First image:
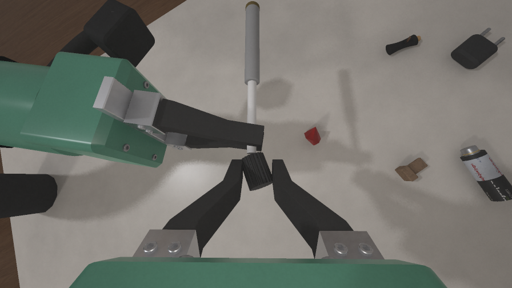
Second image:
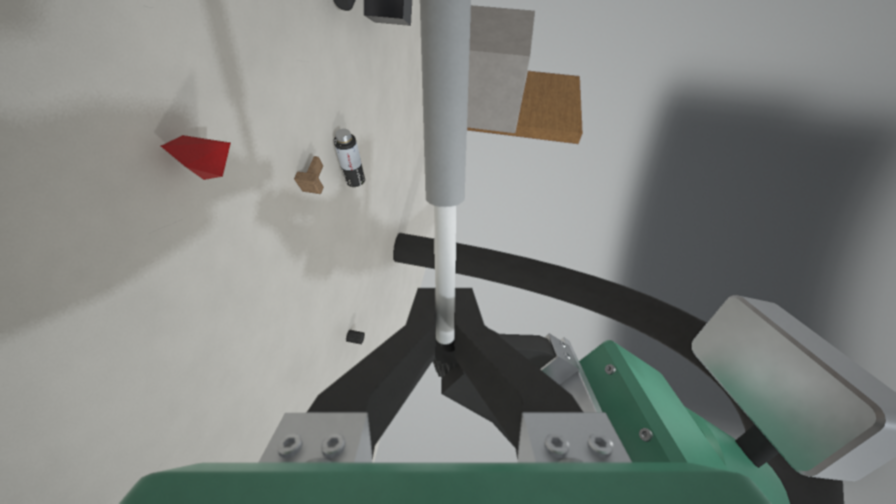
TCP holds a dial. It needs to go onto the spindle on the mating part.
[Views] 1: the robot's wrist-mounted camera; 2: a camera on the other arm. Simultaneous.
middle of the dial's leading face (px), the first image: x=251, y=157
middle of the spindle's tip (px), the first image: x=251, y=153
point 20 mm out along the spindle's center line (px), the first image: x=251, y=182
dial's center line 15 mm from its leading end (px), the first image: x=259, y=178
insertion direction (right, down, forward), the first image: [0.00, -0.97, 0.25]
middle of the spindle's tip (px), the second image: x=444, y=337
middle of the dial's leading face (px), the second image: x=449, y=343
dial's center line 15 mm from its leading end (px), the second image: x=453, y=358
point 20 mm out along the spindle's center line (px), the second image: x=444, y=373
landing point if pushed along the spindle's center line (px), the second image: x=449, y=337
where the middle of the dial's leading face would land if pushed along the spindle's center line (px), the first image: x=251, y=152
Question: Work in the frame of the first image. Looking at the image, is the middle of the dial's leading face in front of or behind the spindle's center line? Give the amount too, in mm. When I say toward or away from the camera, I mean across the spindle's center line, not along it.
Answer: 2 mm in front
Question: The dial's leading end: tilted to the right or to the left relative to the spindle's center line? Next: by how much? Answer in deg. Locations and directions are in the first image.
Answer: 19.7° left
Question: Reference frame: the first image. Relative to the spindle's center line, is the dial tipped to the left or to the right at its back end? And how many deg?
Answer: 19.7° right
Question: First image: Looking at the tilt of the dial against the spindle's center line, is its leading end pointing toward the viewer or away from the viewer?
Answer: away
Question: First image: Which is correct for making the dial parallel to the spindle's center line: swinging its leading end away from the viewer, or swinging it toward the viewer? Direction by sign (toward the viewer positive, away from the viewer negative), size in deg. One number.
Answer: +7.4
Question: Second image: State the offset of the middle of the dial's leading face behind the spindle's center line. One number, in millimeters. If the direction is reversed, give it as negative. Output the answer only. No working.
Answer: 0
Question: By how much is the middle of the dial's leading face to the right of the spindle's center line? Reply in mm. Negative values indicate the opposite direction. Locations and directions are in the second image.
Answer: +2
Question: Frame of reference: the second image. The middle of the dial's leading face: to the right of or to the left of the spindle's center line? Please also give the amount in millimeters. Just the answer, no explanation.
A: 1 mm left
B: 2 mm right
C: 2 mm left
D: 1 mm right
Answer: B
